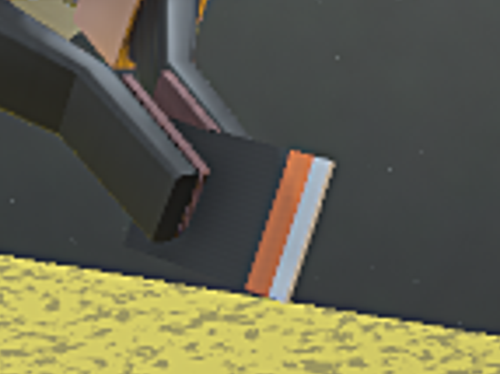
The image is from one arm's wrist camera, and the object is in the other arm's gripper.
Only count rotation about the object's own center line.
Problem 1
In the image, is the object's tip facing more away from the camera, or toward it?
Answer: toward
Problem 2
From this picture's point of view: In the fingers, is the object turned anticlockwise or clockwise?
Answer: clockwise
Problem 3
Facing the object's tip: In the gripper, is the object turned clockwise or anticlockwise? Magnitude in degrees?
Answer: 23° clockwise
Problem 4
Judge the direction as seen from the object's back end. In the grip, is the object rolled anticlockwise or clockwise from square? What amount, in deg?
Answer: 23° anticlockwise
